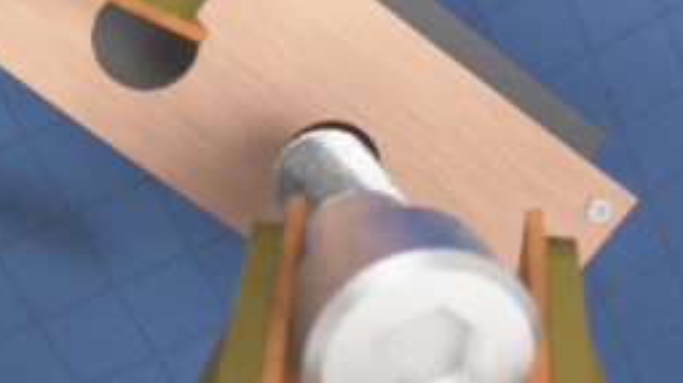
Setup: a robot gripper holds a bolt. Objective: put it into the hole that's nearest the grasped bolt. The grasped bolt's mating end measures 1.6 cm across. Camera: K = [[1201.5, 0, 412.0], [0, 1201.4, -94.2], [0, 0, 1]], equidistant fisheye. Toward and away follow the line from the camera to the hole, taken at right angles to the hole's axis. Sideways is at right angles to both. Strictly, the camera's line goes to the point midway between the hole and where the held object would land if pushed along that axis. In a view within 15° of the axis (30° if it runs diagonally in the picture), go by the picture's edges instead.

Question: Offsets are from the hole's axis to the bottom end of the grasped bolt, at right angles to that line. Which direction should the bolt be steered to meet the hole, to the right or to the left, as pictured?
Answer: It should be steered to the right.
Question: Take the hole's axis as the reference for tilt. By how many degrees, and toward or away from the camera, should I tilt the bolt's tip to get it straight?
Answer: 2 degrees, toward the camera.
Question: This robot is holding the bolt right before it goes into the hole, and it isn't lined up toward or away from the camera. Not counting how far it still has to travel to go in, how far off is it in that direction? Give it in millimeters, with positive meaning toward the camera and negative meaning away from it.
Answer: +7.5 mm
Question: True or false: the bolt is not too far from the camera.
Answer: True
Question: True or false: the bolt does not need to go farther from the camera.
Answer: False
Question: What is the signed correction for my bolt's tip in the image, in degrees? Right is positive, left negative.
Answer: 2°
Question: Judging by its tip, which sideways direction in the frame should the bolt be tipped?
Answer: Right
